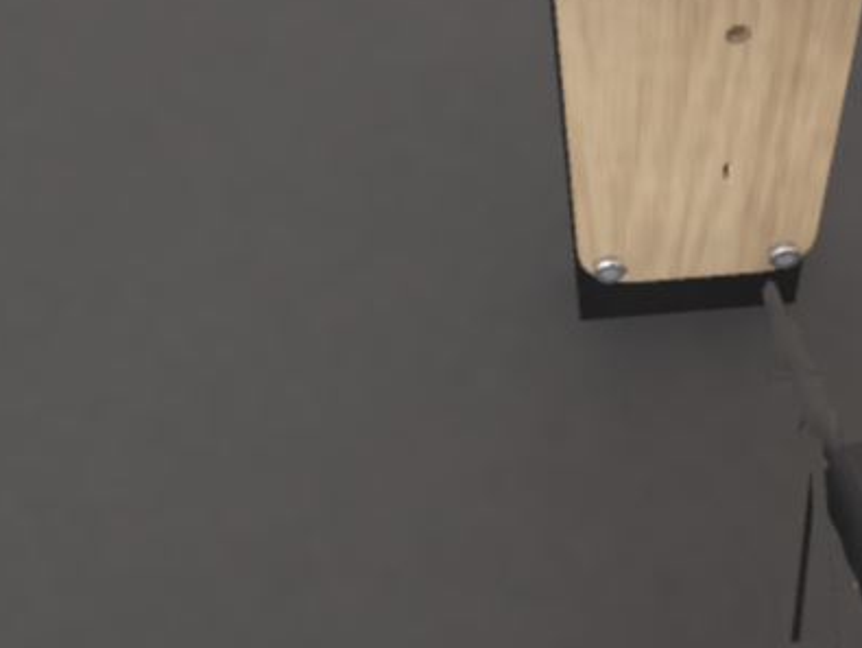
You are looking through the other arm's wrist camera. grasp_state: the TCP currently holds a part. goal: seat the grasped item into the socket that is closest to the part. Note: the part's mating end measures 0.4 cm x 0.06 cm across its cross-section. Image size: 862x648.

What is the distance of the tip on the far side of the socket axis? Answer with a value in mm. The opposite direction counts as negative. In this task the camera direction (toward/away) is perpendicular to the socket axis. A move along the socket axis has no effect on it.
-5
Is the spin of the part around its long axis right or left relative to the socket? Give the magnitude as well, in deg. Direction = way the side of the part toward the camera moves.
Unclear from this view: probably between 3.0° right and 35.0° right. A closer look or another angle would help.
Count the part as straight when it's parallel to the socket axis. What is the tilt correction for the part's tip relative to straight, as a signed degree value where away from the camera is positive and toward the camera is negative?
+5.5°
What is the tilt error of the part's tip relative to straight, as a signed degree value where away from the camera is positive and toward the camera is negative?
-5.5°
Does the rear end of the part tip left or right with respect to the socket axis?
right
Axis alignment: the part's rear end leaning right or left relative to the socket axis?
right
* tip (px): (766, 286)
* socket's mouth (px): (726, 172)
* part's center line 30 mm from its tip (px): (850, 485)
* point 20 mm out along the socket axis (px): (746, 269)
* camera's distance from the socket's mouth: 16.0 cm
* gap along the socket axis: 28 mm
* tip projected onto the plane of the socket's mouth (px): (735, 147)
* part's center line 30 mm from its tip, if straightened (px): (811, 486)
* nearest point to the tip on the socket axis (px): (755, 310)
